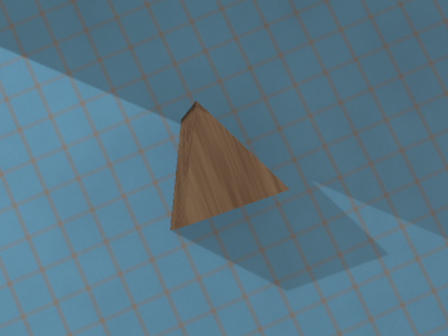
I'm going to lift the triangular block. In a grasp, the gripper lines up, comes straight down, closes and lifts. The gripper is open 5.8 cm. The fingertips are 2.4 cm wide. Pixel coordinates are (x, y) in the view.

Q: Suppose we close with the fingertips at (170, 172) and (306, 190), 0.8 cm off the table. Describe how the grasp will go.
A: It's held firmly, and lifts cleanly.
